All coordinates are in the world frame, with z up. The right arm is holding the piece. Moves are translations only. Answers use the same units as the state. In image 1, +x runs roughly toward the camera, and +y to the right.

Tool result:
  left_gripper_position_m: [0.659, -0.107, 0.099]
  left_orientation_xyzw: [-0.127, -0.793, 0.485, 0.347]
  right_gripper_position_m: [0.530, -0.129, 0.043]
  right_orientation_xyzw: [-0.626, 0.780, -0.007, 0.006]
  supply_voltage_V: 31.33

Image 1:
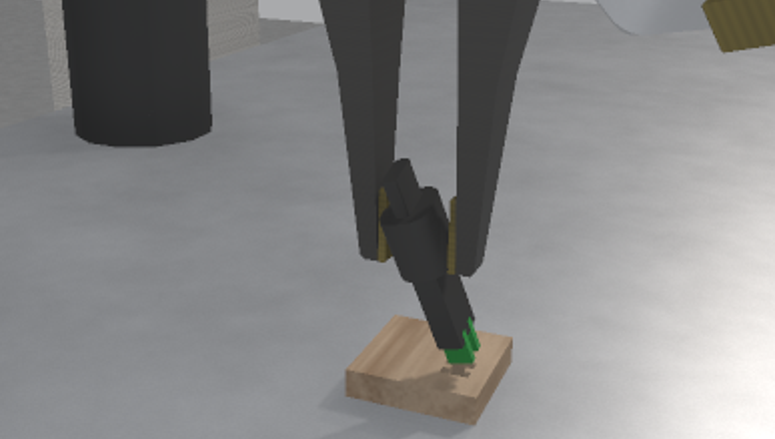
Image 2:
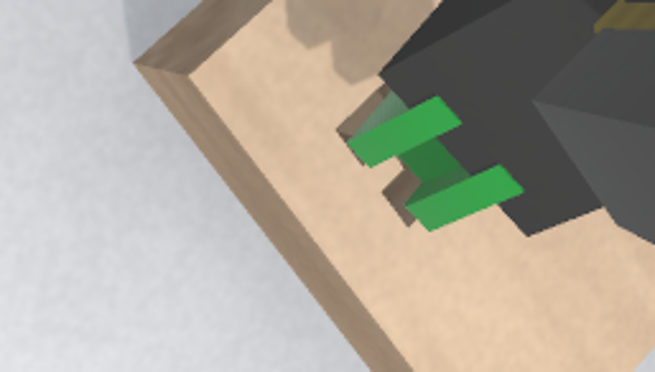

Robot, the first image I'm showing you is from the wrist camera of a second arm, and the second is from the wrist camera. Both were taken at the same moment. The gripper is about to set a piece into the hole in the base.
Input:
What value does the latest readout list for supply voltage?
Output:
31.33 V

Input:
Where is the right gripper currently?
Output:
[0.530, -0.129, 0.043]
